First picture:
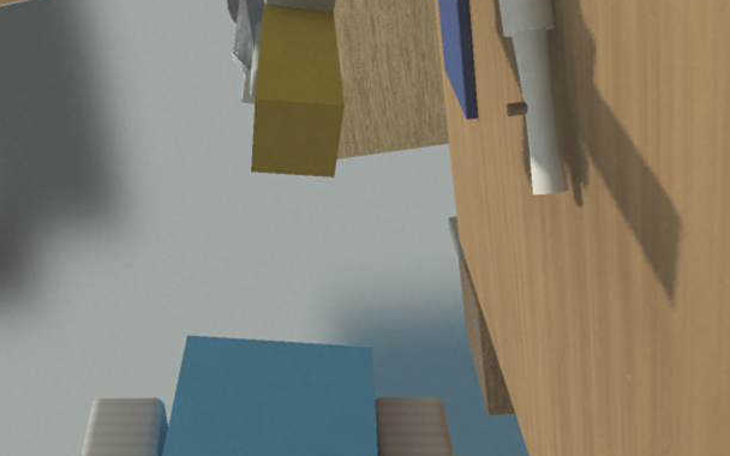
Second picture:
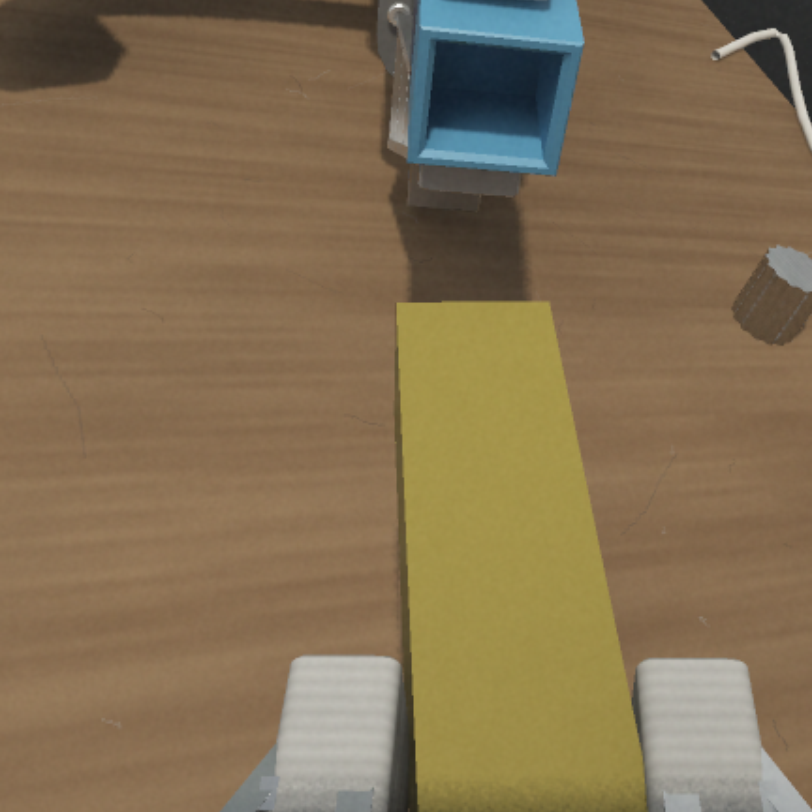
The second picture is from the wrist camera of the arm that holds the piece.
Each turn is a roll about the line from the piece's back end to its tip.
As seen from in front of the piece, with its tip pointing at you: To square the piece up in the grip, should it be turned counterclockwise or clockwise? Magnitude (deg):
Clockwise, 5 degrees
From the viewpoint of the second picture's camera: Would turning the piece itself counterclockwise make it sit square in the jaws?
Yes
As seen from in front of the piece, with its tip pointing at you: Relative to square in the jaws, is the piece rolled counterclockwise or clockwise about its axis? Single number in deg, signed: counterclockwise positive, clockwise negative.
+5
